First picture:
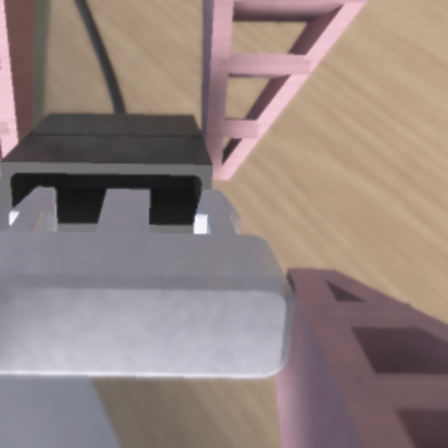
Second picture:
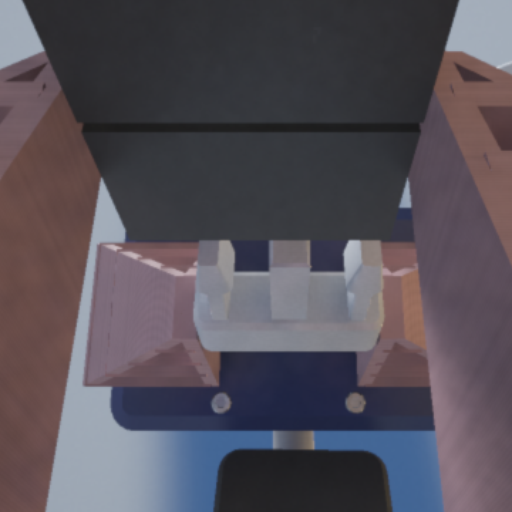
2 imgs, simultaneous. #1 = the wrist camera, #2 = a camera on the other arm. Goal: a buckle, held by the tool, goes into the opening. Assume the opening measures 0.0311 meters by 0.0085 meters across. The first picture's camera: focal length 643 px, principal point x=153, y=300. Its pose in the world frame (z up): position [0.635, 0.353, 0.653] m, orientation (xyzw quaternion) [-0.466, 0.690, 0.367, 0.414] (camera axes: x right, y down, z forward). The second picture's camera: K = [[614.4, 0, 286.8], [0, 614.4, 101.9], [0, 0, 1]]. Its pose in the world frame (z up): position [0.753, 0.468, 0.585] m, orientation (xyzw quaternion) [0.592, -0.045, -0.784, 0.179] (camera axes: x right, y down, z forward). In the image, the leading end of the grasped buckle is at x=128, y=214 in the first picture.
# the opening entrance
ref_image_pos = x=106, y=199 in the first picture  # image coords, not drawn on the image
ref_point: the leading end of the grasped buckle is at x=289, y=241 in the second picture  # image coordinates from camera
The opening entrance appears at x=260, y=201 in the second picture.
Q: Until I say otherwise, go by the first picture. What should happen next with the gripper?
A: Shift the buckle 3.8 mm to the left and 1.5 mm further from the camera. Then guide it straight in.

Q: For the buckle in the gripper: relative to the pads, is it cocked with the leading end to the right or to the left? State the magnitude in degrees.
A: 0 degrees
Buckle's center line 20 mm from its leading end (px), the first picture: x=121, y=263
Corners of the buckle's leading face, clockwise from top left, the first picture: x=34, y=187, x=222, y=189, x=219, y=241, x=37, y=238
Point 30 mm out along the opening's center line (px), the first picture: x=89, y=265
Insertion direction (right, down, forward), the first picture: [0.00, -0.41, 0.91]
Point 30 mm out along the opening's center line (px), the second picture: x=266, y=285
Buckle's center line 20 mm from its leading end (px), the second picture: x=288, y=291
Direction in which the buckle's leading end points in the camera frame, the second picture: [0.00, -0.62, -0.79]
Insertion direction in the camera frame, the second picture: [0.00, -0.62, -0.78]
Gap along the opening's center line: 10.9 mm
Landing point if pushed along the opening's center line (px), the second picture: x=290, y=206
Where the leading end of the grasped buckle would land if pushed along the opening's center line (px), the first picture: x=131, y=195
